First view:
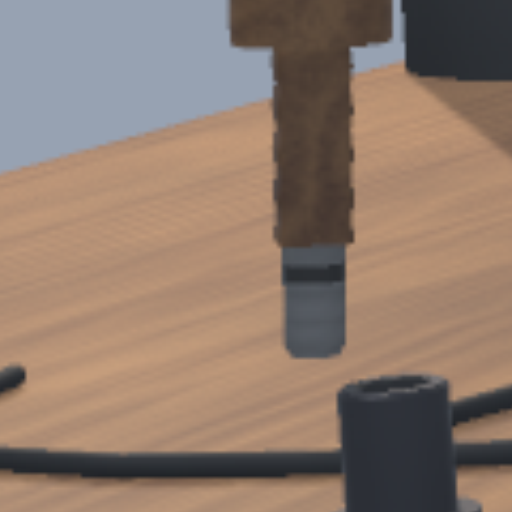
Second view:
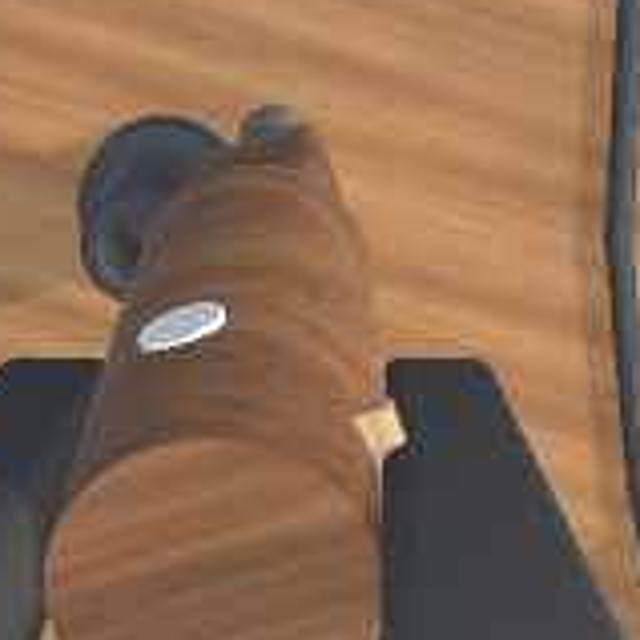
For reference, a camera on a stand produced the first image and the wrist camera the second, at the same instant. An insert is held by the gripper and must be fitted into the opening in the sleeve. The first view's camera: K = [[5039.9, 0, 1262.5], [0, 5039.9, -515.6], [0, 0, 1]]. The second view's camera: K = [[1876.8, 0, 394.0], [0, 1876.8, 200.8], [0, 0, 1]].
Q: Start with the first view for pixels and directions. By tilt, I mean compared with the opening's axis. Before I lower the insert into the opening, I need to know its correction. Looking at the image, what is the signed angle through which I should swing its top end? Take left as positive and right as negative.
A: 3°

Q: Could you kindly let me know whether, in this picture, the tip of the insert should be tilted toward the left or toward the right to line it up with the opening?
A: The tip should be tilted toward the right.

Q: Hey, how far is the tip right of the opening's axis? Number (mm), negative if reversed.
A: -6.5

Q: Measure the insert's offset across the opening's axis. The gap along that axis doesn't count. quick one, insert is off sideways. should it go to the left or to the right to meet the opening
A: to the right

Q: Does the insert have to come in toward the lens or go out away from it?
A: in
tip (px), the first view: (315, 354)
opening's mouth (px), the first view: (392, 383)
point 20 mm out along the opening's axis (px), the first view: (376, 155)
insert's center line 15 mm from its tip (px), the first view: (313, 186)
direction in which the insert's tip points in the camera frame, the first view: [0.01, 1.00, 0.00]
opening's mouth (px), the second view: (142, 249)
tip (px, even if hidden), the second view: (276, 135)
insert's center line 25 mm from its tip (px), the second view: (259, 257)
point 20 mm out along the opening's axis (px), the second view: (103, 341)
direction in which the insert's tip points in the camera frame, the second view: [-0.02, -0.34, 0.94]
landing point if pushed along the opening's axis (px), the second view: (277, 131)
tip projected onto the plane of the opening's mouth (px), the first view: (315, 366)

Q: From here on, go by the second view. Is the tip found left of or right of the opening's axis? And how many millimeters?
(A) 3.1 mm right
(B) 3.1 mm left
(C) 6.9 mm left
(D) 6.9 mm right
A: D

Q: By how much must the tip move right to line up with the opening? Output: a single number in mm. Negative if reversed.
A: -6.9
